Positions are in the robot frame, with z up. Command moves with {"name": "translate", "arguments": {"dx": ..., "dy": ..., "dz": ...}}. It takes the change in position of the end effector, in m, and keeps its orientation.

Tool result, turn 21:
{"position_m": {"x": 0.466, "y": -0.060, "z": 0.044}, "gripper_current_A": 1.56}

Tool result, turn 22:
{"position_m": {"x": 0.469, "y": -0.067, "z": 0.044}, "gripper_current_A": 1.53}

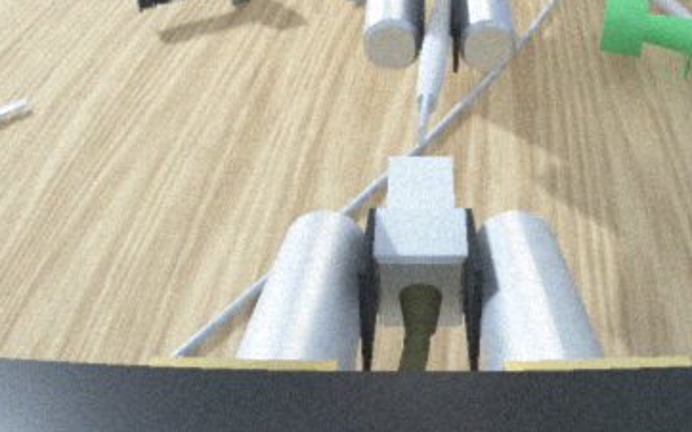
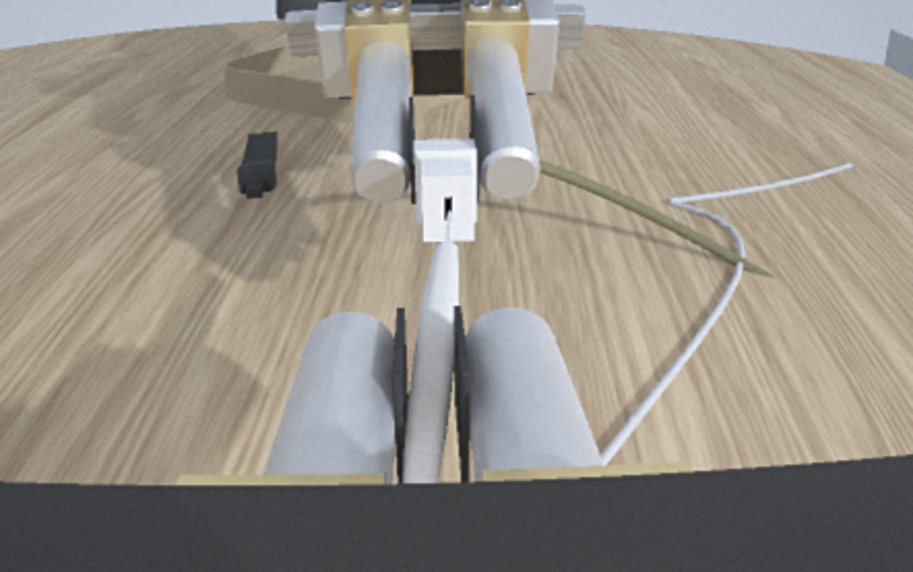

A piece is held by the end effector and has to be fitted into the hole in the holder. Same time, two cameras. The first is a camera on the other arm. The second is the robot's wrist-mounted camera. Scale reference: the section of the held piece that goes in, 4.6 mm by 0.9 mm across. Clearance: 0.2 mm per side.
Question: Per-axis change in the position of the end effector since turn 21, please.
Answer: {"x": 0.003, "y": -0.007, "z": 0.000}

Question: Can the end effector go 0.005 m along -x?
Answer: {"name": "translate", "arguments": {"dx": -0.005, "dy": 0.000, "dz": 0.000}}
